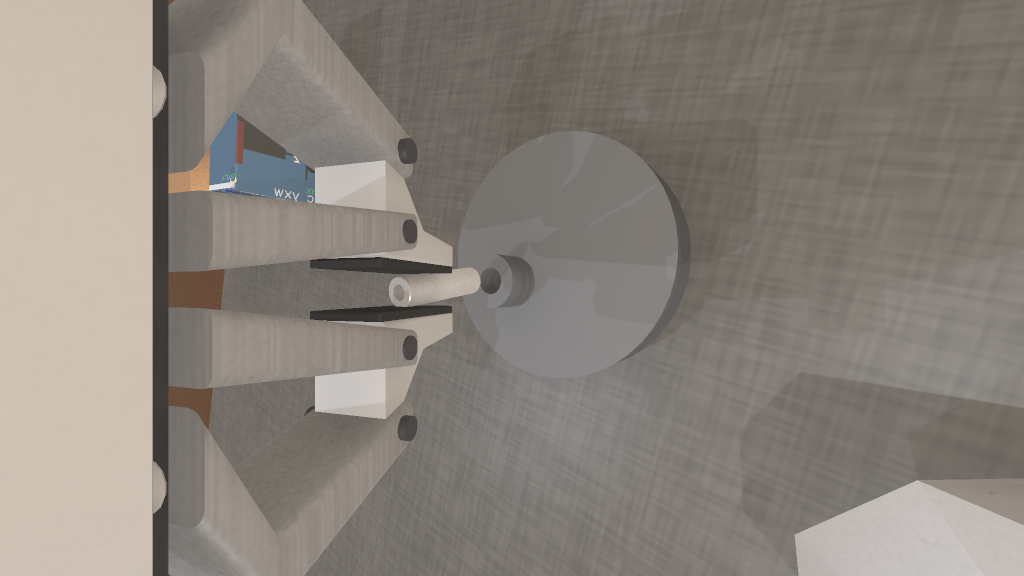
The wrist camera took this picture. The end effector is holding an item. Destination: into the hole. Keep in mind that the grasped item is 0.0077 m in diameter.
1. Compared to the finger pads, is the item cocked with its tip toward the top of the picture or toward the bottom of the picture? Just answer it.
up
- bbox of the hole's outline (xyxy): [480, 267, 501, 294]
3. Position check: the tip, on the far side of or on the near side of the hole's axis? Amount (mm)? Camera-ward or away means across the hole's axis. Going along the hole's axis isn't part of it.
1.1 mm to the far side
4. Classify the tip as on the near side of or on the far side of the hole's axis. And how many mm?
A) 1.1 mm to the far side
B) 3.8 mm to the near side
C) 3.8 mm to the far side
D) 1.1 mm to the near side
A
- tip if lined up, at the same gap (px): (472, 280)
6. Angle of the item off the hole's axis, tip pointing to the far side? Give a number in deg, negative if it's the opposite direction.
1
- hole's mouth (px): (490, 280)
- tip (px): (470, 280)
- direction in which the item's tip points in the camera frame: [0.55, -0.13, 0.83]
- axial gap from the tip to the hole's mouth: 8.3 mm
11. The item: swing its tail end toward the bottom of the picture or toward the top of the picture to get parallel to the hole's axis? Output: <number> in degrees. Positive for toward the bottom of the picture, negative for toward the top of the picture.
-7
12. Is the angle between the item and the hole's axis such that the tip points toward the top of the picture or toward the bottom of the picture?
up
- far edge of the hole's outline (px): (480, 280)
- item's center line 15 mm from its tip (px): (433, 286)
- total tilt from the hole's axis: 8 degrees
